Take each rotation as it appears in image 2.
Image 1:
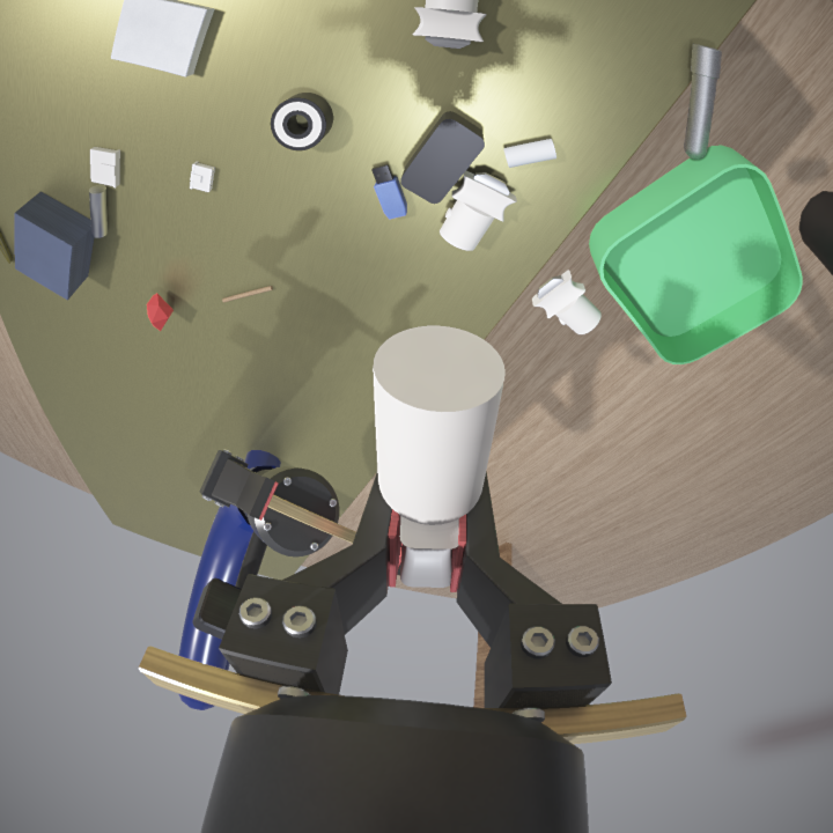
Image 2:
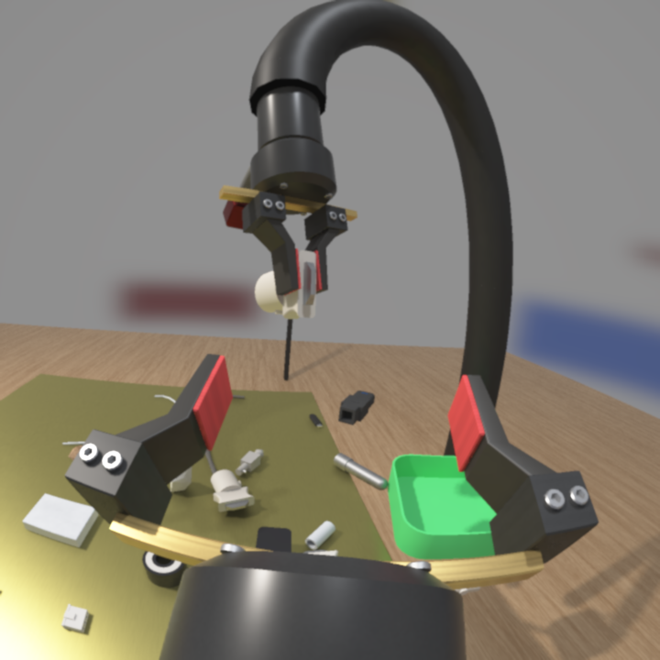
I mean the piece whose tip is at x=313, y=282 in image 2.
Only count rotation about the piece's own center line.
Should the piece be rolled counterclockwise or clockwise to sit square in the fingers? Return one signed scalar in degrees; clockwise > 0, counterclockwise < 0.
-4
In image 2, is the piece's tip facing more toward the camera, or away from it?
Toward
